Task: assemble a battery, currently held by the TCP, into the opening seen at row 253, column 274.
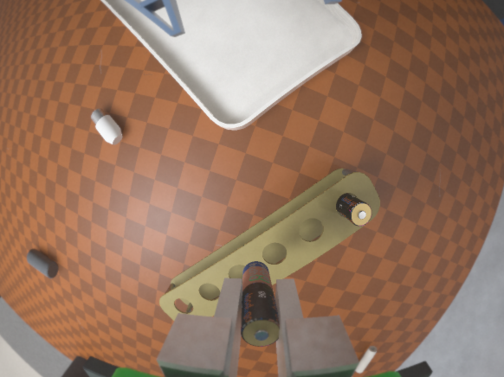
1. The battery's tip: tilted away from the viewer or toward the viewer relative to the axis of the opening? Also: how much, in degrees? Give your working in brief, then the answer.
Tip at [255, 272]
50 mm back along its center line: [261, 333]
If it were straight, that would be at [253, 342]
The difference has a component of 7.8 px toward the viewer
At about 1.77 px/mm, that's 7.8 / 1.77 = 4.4 mm
Its tail end leans asin(4.4 / 50) = 5° that way, so its tip points away from the viewer
Final answer: 5 degrees away
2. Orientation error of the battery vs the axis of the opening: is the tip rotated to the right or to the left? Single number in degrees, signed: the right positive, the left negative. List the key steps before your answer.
Tip at [255, 272]
50 mm back along its center line: [261, 333]
If it were straight, that would be at [253, 342]
The difference has a component of 9.1 px to the right
At about 2.84 px/mm, that's 9.1 / 2.84 = 3.2 mm
Its tail end leans asin(3.2 / 50) = 4° that way, so its tip points to the left
Final answer: -4
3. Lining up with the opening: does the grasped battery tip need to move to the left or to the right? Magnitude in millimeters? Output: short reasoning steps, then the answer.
Tip at [255, 272], opening at [274, 253]
Gap along the axis ≈ 28.1 mm
Pushed straight in, it lands at [256, 250]
Its miss has a component of 17.7 px to the left
Scale that way ≈ 1.5 px/mm
Offset = 17.7 / 1.5 = 11.8 mm
Final answer: 11.8 mm right
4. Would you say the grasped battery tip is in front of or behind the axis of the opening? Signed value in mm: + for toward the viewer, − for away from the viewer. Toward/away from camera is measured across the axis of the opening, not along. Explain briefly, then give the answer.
Tip at [255, 272], opening at [274, 253]
Gap along the axis ≈ 28.1 mm
Pushed straight in, it lands at [256, 250]
Its miss has a component of 4.2 px toward the viewer
Scale that way ≈ 1.33 px/mm
Offset = 4.2 / 1.33 = 3.2 mm
Final answer: 3.2
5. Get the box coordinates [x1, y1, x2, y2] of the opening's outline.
[262, 242, 286, 264]
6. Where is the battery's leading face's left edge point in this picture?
[242, 273]
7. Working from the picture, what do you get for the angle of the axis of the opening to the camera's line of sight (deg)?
27
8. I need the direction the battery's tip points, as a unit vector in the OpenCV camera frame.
[-0.05, -0.15, 0.99]
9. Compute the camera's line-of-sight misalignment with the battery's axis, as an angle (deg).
26
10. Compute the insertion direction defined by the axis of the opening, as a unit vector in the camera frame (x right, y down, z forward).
[0.01, -0.24, 0.97]
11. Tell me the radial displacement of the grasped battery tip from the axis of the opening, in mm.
12.2
